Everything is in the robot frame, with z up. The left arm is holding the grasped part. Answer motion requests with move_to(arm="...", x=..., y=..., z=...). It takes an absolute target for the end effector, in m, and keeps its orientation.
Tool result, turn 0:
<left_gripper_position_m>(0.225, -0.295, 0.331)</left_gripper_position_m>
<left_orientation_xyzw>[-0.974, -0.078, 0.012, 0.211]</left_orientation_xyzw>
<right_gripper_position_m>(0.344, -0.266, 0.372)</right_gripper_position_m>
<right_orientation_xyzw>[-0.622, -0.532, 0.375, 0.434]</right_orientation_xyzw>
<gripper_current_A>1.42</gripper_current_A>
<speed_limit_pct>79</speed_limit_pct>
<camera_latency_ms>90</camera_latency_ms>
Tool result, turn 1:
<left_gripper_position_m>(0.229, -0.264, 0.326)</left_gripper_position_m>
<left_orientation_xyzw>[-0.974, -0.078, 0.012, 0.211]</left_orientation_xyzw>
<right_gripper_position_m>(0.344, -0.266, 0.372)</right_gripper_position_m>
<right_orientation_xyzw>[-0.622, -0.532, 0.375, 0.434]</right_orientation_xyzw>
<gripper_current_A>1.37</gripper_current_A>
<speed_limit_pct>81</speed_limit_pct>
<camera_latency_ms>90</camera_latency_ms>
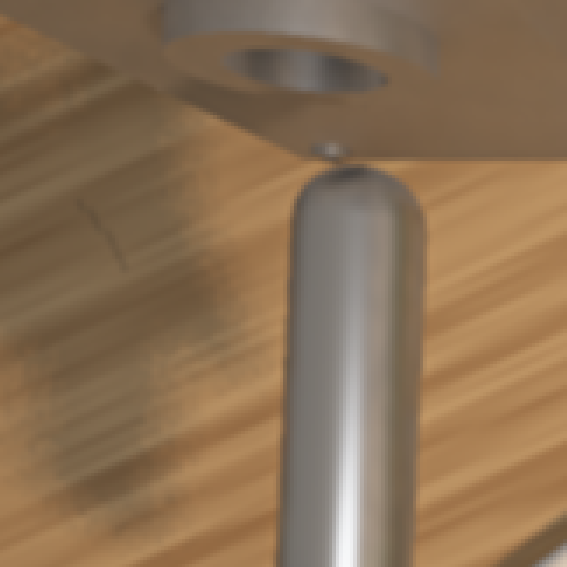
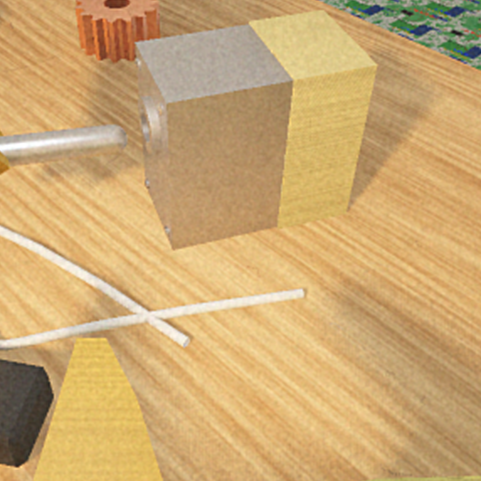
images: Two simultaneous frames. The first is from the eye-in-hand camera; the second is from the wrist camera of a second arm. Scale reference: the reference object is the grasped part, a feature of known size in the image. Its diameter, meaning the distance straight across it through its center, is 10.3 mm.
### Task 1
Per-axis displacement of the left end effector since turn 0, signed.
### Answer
(0.004, 0.031, -0.005)
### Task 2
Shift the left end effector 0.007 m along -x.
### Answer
move_to(arm="left", x=0.222, y=-0.264, z=0.326)
